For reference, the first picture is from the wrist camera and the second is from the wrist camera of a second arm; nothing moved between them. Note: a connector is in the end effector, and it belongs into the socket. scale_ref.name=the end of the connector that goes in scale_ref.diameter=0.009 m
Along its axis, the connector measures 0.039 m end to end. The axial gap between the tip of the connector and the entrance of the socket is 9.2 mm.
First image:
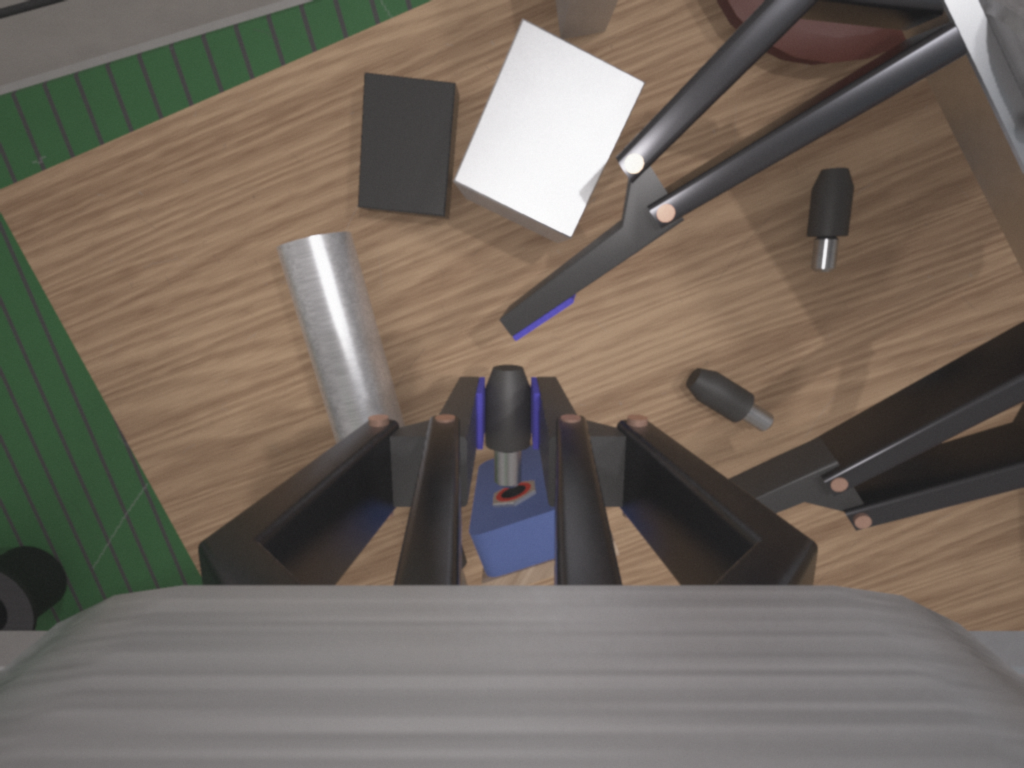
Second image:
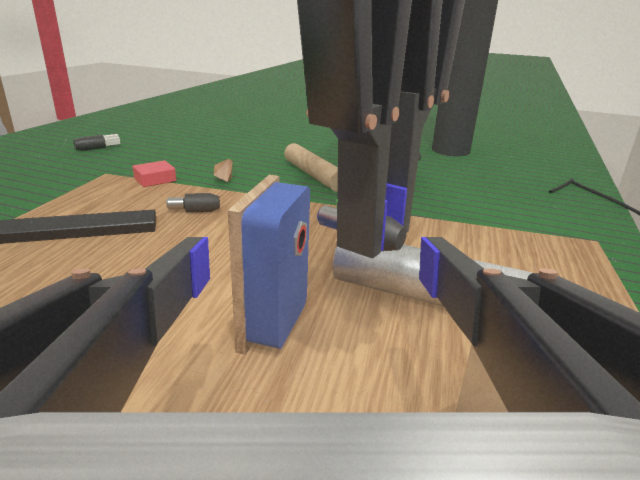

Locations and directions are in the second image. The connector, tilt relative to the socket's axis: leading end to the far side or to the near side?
Far side

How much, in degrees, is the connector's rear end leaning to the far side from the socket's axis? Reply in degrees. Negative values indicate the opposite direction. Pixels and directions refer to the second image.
-18.3

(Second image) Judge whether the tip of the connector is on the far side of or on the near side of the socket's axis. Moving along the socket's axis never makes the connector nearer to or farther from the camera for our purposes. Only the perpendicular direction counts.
Near side

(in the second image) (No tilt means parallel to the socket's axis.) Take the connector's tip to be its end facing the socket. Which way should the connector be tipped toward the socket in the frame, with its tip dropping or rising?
dropping

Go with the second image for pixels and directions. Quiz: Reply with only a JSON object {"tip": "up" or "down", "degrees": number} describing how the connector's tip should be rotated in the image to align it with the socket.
{"tip": "down", "degrees": 7.6}
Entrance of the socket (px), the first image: [513, 491]
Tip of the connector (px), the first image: [507, 484]
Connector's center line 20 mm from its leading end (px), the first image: [507, 426]
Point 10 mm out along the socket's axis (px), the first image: [504, 466]
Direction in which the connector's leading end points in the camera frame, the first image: [0.00, 0.97, 0.23]
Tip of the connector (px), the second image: [321, 214]
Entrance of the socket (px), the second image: [301, 239]
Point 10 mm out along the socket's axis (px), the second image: [322, 242]
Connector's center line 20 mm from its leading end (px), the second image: [359, 226]
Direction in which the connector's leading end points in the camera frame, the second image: [-0.81, -0.27, 0.52]
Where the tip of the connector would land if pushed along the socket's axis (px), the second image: [301, 211]
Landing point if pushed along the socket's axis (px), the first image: [517, 508]
